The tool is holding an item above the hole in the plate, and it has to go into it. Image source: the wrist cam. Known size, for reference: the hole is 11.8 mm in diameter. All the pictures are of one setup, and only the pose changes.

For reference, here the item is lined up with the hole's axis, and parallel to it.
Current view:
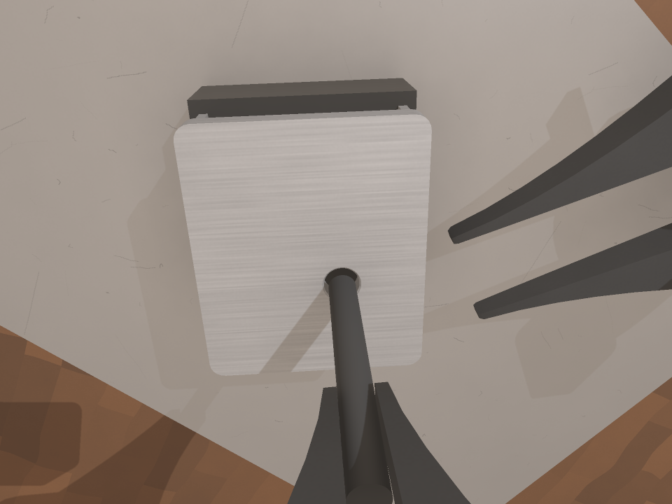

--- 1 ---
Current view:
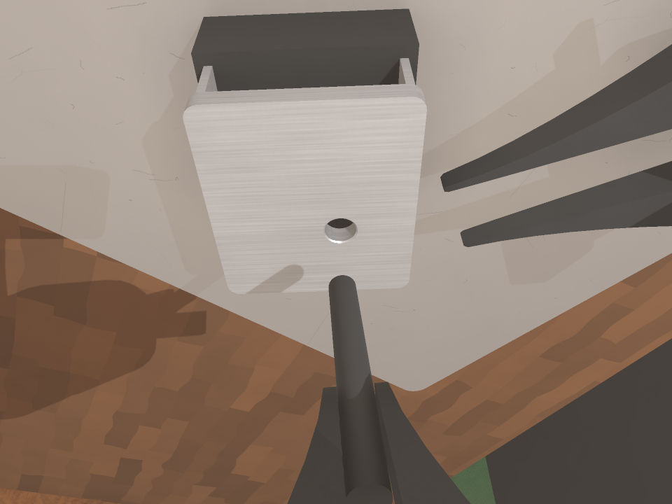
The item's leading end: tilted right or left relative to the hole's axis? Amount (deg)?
Left, 2 degrees
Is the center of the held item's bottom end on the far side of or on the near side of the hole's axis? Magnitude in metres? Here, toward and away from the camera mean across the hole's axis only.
Near side, 0.0042 m
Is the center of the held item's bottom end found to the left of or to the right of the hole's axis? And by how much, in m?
Left, 0.0003 m
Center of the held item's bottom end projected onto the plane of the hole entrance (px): [339, 222]

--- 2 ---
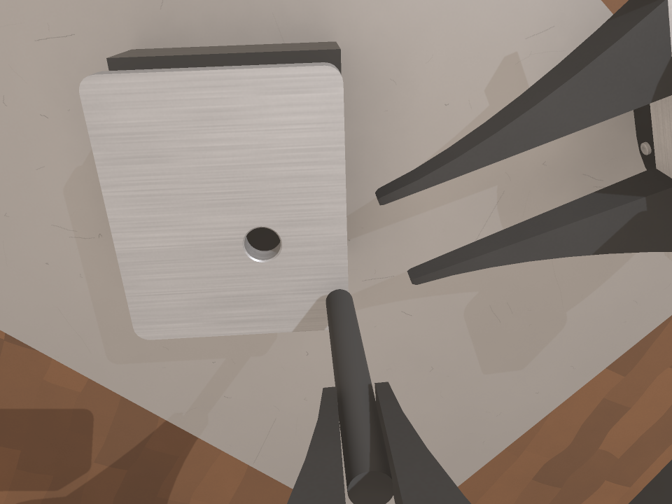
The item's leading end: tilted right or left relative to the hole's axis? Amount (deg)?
Left, 1 degree
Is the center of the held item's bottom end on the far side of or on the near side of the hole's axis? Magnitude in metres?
Far side, 0.0173 m
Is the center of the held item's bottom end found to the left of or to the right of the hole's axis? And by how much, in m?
Right, 0.0254 m
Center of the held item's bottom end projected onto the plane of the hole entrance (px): [338, 291]

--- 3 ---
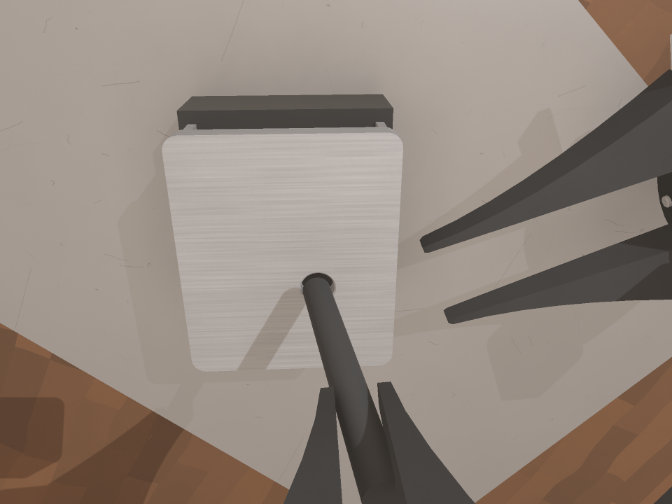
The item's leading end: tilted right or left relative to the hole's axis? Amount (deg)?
Left, 8 degrees
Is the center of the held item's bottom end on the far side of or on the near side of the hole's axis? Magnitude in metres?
Near side, 0.0065 m
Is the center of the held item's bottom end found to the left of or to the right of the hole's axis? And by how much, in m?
Left, 0.0005 m
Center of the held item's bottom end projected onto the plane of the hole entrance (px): [315, 272]

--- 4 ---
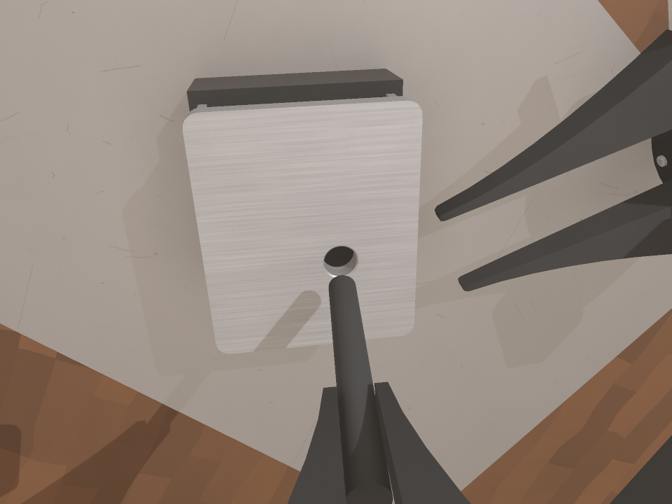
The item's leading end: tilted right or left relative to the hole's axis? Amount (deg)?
Right, 4 degrees
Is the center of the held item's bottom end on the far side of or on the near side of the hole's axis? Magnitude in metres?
Far side, 0.0005 m
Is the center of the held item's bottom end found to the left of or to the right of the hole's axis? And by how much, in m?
Left, 0.0020 m
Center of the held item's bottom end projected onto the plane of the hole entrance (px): [335, 264]

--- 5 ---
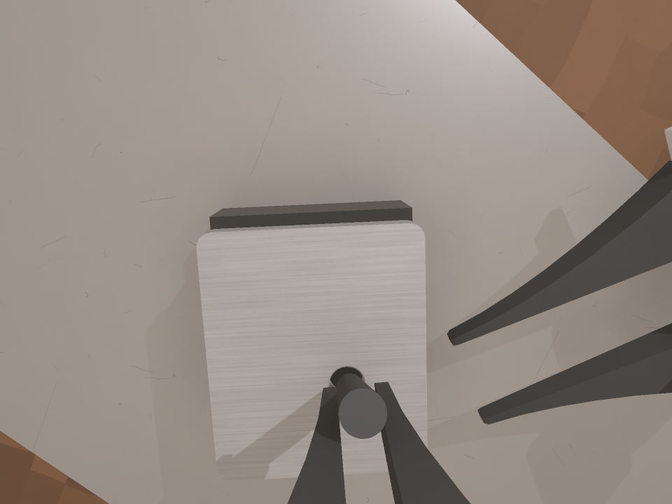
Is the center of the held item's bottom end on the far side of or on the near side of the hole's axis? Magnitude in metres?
Near side, 0.0012 m
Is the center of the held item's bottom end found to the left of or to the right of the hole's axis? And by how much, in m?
Right, 0.0009 m
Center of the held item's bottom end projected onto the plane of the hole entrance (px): [349, 380]

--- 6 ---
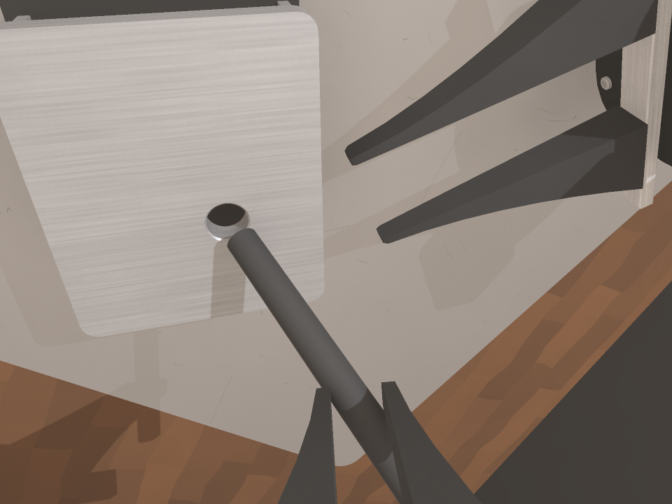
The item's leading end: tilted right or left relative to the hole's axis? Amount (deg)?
Left, 20 degrees
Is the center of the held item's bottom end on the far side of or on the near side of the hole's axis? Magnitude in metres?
Far side, 0.0035 m
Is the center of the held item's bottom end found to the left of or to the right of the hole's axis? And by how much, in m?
Right, 0.0030 m
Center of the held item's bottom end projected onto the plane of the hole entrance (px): [239, 231]

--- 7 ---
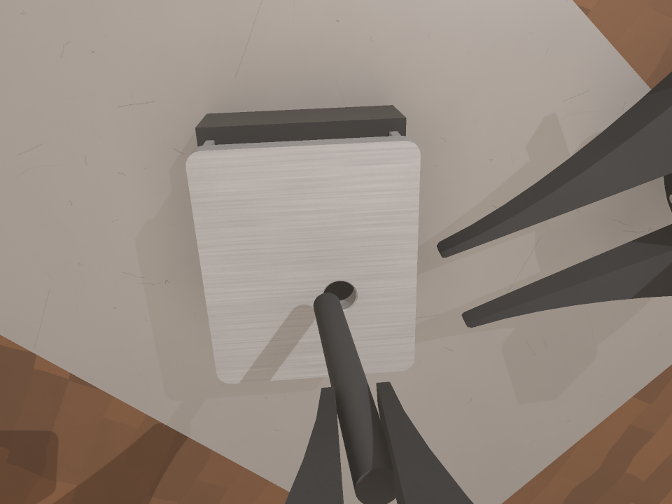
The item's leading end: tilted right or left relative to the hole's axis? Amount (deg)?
Left, 4 degrees
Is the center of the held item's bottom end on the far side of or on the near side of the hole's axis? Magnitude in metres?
Near side, 0.0049 m
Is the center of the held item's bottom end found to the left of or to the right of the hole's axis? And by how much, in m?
Left, 0.0048 m
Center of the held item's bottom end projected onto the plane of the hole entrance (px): [324, 286]
